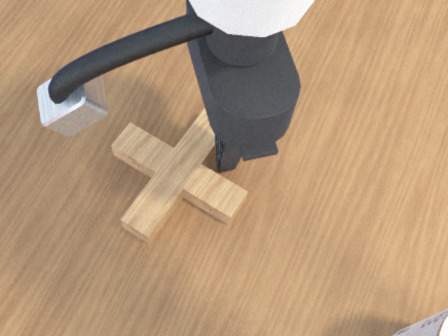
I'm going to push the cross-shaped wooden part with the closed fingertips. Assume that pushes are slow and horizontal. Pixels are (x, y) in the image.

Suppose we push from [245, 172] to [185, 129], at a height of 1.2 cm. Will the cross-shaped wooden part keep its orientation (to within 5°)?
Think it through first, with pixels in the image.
In the image, it goes mostly left.
The center of mass is at [178, 172].
The push's line passes above the center of mass.
Pushing left, above the center of mass, turns it counterclockwise.
Answer: No
